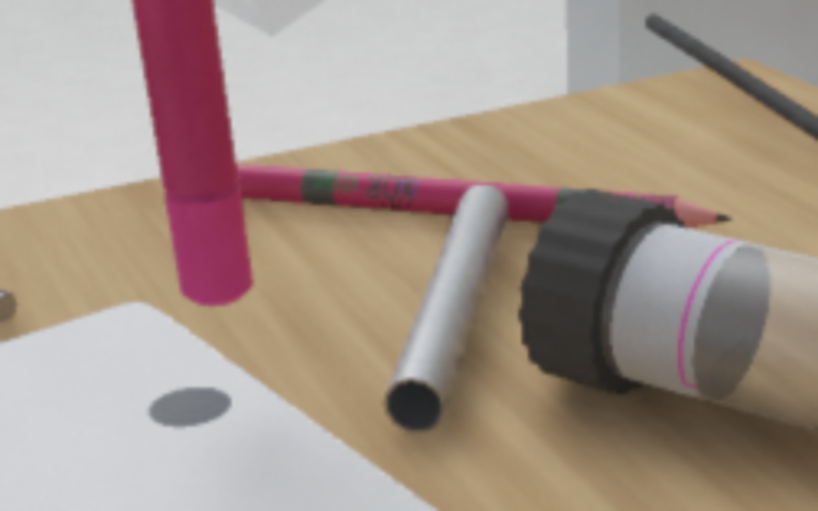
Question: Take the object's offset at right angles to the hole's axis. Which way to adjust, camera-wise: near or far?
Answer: Near.
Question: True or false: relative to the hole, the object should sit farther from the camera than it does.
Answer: False
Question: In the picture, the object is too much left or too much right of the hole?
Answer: Too much right
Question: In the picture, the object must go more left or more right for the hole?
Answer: More left
